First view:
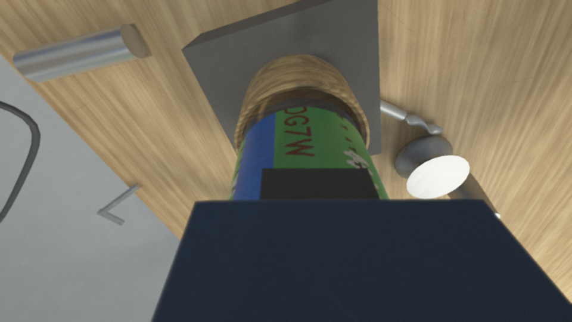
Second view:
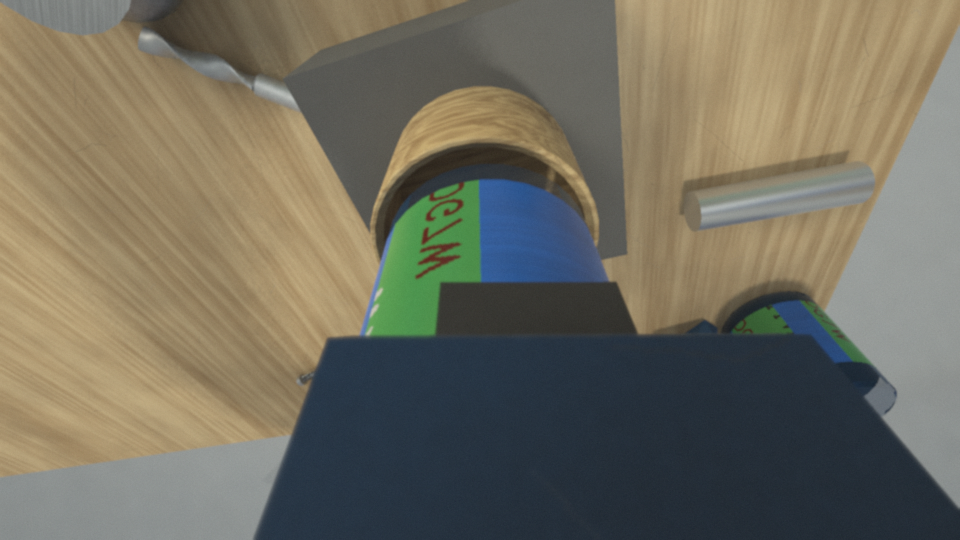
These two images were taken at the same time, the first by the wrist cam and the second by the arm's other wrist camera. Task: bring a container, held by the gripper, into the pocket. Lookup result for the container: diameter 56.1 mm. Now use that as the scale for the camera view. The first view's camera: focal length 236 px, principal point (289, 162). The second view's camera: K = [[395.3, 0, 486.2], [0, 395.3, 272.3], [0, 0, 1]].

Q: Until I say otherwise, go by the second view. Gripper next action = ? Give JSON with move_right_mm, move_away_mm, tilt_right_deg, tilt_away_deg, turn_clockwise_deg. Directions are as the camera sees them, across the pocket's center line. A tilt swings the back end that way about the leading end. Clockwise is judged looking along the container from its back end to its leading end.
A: {"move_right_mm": -0.9, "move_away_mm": -0.4, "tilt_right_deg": 0, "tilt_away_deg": 0, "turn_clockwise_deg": 0}
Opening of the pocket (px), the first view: (302, 148)
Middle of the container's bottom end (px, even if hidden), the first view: (300, 150)
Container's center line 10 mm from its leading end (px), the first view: (301, 164)
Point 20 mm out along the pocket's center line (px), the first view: (305, 176)
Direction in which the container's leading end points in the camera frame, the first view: [-0.02, -0.64, 0.76]
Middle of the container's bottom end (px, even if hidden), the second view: (488, 252)
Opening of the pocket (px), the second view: (485, 247)
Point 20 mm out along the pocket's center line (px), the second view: (486, 295)
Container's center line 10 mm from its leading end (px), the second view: (489, 275)
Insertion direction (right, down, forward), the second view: [-0.02, -0.65, 0.76]
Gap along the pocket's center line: 2.1 mm
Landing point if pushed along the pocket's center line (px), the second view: (488, 248)
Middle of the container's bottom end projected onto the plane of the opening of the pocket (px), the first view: (300, 148)
